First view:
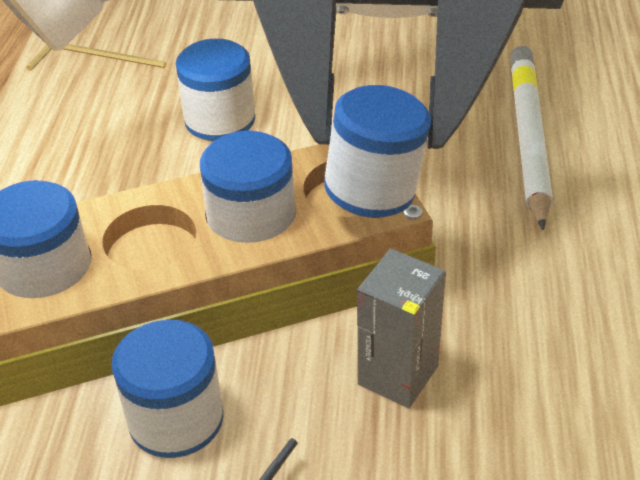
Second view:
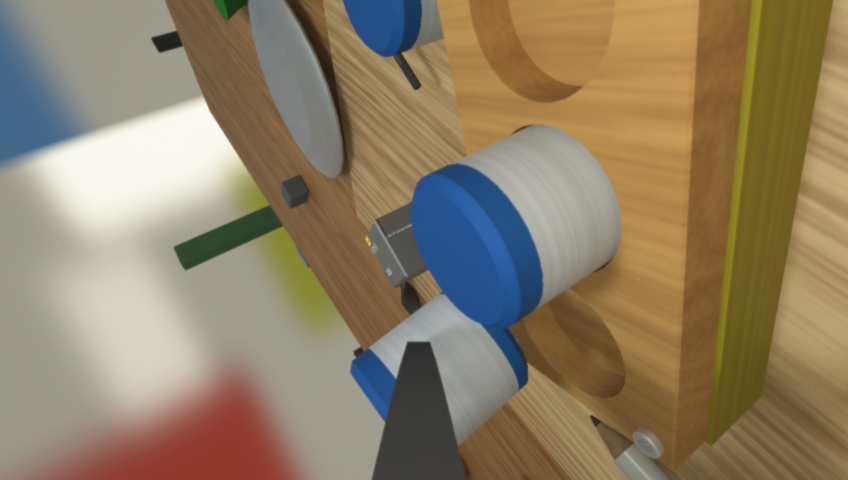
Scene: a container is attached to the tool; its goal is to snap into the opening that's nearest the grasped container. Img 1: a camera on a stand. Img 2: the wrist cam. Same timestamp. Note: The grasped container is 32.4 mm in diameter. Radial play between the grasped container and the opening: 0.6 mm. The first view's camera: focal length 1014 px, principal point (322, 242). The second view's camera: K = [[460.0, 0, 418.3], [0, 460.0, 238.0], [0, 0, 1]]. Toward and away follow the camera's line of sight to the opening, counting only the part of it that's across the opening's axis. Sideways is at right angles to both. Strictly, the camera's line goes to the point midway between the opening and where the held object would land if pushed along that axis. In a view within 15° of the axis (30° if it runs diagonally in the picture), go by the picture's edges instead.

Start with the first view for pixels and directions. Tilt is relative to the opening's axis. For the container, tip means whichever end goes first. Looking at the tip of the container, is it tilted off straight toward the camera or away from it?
Toward
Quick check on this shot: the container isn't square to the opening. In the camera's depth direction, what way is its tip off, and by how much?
Toward the camera, 3°
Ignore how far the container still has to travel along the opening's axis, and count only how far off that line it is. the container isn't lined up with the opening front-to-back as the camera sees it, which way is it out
forward, toward the camera
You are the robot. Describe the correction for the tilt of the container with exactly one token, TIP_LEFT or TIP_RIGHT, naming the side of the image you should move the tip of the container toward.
TIP_RIGHT
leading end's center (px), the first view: (368, 192)
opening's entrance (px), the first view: (348, 186)
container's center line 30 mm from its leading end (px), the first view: (381, 122)
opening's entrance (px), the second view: (566, 337)
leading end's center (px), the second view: (489, 331)
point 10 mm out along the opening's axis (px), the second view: (536, 358)
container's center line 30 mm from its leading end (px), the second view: (401, 404)
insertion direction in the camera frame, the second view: [0.83, -0.43, 0.36]
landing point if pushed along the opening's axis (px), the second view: (519, 311)
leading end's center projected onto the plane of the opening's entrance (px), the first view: (368, 214)
